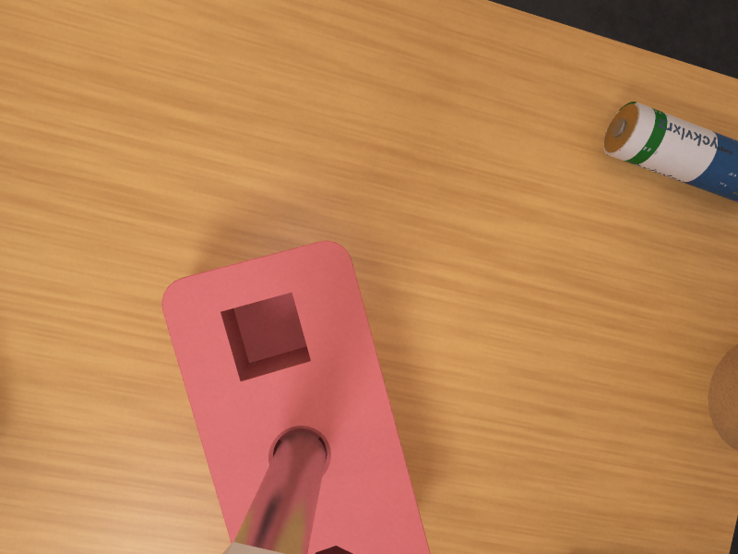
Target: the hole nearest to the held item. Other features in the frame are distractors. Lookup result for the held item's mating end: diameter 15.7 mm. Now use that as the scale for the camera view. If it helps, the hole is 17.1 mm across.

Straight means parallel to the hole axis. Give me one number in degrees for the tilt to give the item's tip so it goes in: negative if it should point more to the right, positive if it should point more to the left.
+7°
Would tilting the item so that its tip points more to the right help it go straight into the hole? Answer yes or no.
no
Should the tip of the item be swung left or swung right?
It should be swung left.
